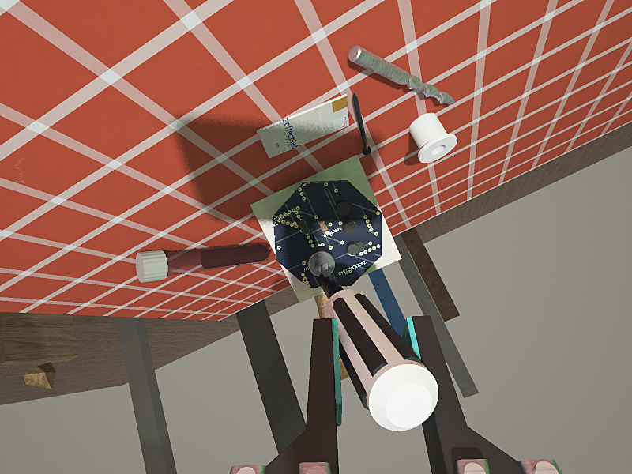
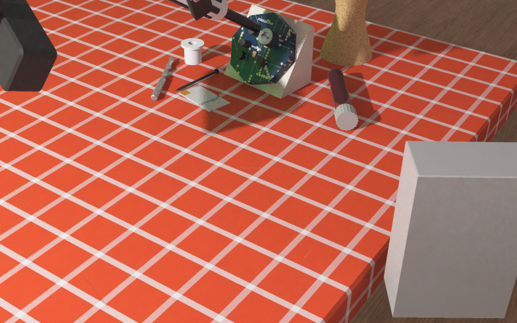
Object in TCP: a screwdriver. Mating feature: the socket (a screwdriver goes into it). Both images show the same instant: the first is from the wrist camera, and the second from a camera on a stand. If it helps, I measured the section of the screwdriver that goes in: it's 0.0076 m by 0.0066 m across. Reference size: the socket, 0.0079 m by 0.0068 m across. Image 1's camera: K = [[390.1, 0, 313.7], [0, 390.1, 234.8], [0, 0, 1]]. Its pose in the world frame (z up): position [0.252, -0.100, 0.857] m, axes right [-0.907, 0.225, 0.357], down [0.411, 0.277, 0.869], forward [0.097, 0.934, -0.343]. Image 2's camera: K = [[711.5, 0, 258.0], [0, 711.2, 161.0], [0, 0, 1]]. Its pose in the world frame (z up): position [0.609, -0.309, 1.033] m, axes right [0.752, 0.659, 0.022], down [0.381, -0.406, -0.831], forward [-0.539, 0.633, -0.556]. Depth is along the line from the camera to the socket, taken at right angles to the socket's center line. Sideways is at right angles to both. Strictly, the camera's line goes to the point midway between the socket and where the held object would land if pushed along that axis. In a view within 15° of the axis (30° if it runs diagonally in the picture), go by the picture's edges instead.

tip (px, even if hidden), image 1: [325, 278]
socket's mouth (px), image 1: [321, 264]
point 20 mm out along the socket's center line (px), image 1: [322, 278]
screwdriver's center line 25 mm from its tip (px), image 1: [336, 295]
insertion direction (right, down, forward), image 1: [-0.01, -0.24, 0.97]
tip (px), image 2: [258, 28]
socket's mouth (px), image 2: [265, 36]
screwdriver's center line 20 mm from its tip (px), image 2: [240, 19]
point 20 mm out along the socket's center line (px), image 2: [251, 29]
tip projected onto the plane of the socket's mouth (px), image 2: [266, 32]
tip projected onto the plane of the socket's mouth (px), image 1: [324, 269]
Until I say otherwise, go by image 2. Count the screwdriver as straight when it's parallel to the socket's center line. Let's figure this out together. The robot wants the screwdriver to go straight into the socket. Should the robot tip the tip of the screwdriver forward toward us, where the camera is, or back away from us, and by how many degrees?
Back away from us, 9.5 degrees.
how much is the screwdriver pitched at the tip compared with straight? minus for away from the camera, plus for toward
+9.5°
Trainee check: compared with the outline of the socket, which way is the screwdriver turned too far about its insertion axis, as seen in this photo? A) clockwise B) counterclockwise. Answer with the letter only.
A
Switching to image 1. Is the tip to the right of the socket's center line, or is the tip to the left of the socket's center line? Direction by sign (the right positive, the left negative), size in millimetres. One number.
+1.2
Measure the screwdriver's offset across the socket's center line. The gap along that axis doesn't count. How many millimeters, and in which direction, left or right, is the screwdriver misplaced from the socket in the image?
1.2 mm, right
